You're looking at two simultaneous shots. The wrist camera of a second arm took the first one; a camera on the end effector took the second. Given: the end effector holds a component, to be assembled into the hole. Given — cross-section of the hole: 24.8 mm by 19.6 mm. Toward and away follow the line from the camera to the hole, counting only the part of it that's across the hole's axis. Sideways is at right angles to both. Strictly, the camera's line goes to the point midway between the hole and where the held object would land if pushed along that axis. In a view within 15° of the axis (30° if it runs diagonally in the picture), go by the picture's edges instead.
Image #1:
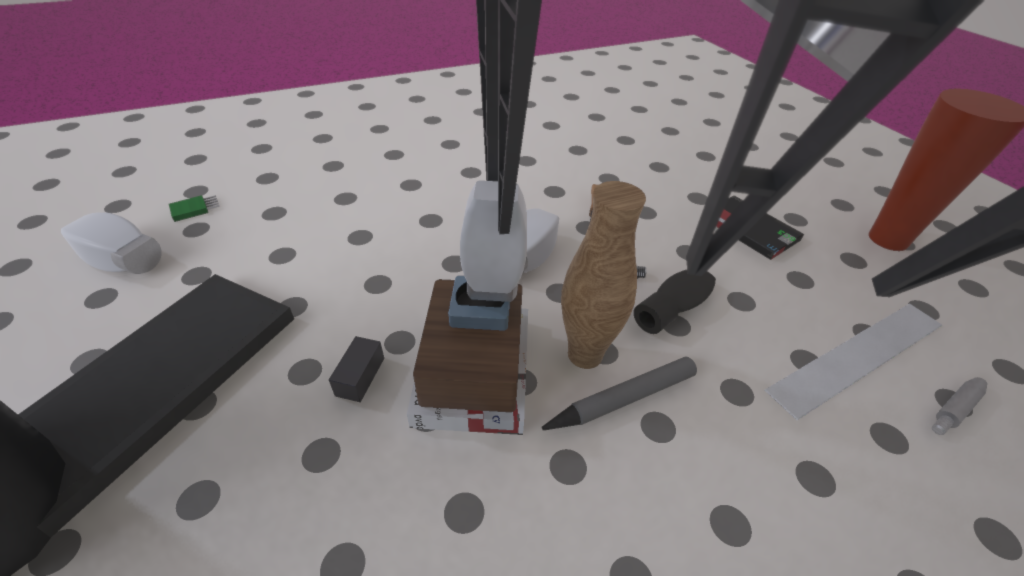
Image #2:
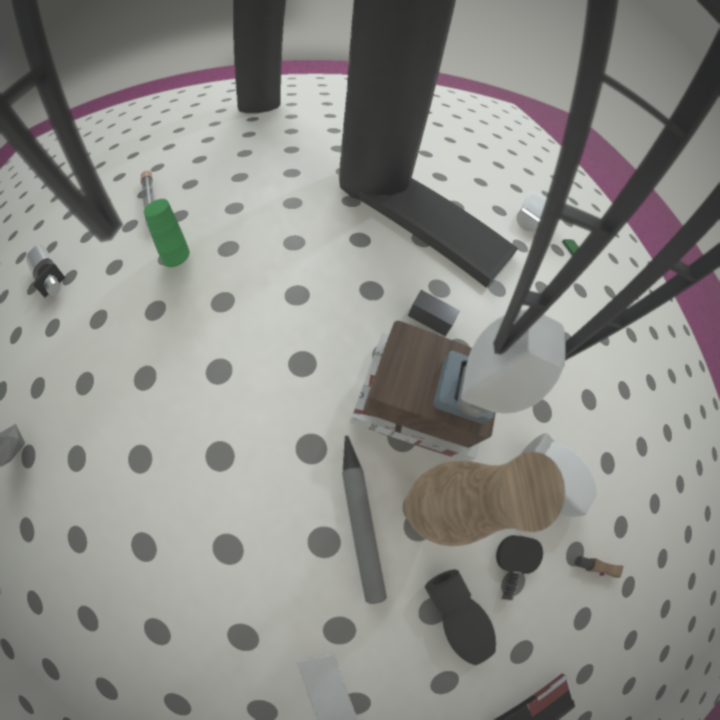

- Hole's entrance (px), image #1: (480, 295)
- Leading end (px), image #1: (492, 291)
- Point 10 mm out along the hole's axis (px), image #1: (480, 280)
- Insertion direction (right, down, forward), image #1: [-0.03, 0.72, 0.70]
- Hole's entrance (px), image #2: (471, 383)
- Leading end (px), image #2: (472, 391)
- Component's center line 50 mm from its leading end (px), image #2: (538, 344)
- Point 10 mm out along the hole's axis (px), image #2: (480, 375)
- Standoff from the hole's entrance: 3 mm
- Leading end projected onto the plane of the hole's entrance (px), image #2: (470, 394)
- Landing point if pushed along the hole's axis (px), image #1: (492, 296)
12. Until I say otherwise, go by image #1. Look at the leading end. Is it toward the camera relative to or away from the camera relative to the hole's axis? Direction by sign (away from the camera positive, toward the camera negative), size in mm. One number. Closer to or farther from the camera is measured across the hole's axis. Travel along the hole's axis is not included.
0
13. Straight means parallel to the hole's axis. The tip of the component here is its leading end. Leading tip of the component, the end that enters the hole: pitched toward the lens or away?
Toward the lens
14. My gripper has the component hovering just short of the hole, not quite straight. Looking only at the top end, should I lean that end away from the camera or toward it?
Toward the camera.
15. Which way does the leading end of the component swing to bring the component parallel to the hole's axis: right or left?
Right
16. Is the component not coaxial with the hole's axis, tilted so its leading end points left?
Yes
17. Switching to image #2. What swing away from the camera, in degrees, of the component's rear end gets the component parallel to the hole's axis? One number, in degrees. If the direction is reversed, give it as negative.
-0.7
